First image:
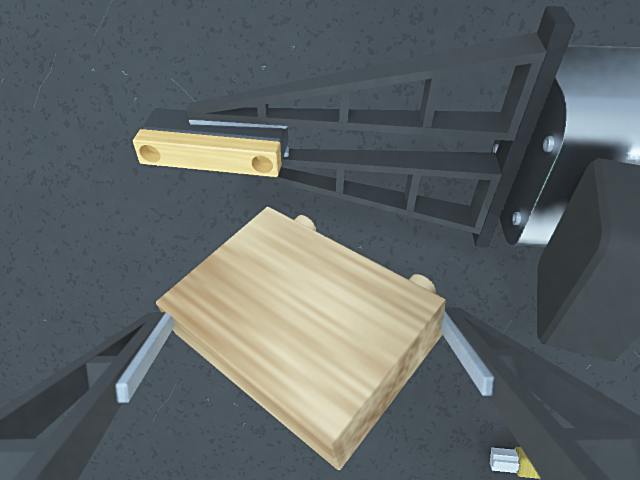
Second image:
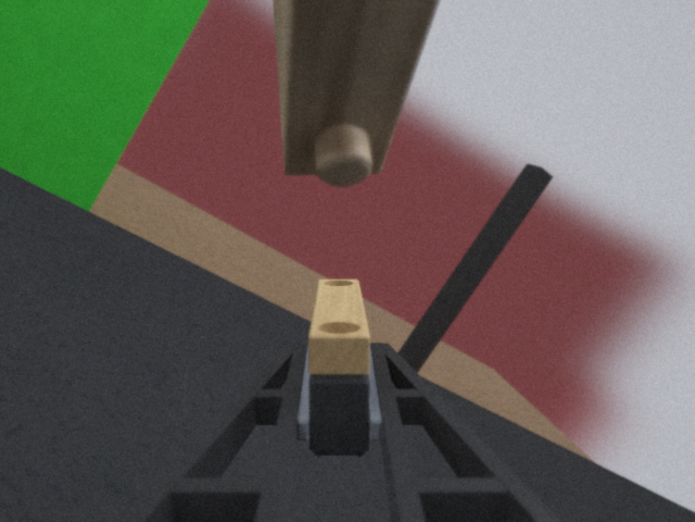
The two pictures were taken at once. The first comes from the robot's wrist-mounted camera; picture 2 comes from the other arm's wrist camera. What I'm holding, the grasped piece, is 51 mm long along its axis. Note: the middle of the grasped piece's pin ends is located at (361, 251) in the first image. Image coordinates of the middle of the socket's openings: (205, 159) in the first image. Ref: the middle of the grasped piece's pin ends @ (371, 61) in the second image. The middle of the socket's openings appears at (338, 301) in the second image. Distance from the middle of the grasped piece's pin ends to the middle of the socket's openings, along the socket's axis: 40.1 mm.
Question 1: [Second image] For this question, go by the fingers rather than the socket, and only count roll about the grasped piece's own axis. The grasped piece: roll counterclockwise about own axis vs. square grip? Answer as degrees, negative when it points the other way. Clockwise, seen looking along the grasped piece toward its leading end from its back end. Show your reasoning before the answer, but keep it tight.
Across its leading end, its midline runs from (335, 61) to (406, 62)
Square in the fingers, that would run from (335, 66) to (407, 56)
So it's rolled about 12° counterclockwise
=> 12
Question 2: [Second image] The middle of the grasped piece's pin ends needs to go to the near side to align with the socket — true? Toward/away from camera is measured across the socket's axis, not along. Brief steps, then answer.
The second image: leading end at (371, 61), socket at (338, 301)
The first image: leading end at (361, 251), socket at (205, 159)
Let g be the gap along the axis, d the offset away from the second image's camera, and s the offset to the right in the second image
s ≈ 4.6 mm
In the second image it looks 25.1 mm out along the axis: 0.97 g + 0.23 d = 25.1
In the first image it looks 52.2 mm across the axis (right is positive): -0.89 d - 0.45 s = 52.2
Solving: g = 40.3 mm, d = -61.0 mm
=> No
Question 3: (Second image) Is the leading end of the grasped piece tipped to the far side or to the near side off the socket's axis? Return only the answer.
Near side
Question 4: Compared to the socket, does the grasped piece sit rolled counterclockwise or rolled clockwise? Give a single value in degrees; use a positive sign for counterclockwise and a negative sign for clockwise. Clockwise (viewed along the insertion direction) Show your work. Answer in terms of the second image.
Across its leading end, its midline runs from (335, 61) to (406, 62)
Matched to the socket, that would run from (335, 65) to (407, 58)
So it's rolled about 8° counterclockwise
=> 8
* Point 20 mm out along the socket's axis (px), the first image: (188, 194)
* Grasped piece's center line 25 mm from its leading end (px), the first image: (307, 308)
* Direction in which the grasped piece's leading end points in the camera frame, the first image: [0.65, -0.62, 0.44]
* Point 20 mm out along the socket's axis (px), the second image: (338, 214)
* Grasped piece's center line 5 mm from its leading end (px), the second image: (366, 26)
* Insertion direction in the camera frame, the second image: [0.00, 0.99, 0.16]
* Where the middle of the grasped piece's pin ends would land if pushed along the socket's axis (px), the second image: (368, 421)
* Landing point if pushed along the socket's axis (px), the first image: (370, 167)
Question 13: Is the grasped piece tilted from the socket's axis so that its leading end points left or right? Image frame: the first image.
Right
